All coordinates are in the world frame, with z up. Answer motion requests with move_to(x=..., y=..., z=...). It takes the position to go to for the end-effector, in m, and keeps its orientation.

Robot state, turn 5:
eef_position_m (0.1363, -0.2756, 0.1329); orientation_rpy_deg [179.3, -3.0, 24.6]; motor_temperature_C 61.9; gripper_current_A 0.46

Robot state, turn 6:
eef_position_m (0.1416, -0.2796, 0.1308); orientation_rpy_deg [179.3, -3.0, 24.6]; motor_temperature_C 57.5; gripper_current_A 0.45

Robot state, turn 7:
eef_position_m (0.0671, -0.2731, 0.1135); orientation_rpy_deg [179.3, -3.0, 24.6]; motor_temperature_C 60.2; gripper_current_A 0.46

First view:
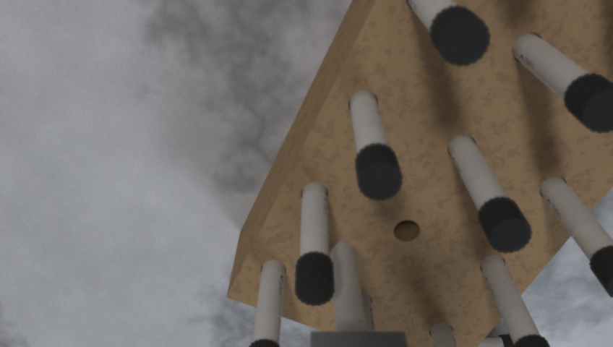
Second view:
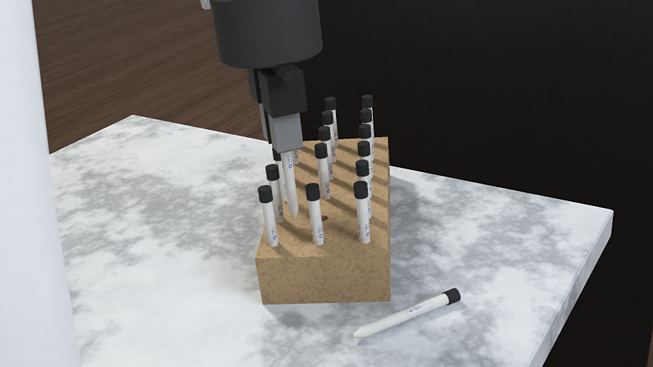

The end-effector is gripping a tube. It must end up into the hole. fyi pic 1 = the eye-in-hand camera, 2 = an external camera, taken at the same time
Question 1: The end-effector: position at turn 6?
(0.1416, -0.2796, 0.1308)
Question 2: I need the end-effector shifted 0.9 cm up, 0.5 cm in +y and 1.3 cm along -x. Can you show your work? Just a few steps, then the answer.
Now at (0.0671, -0.2731, 0.1135)
Move by (-0.0130, 0.0050, 0.0090)
x: 0.0671 - 0.0130 = 0.0541
y: -0.2731 + 0.0050 = -0.2681
z: 0.1135 + 0.0090 = 0.1225
=> move_to(x=0.0541, y=-0.2681, z=0.1225)
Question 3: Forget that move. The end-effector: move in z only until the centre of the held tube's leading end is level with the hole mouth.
move_to(x=0.0671, y=-0.2731, z=0.1065)
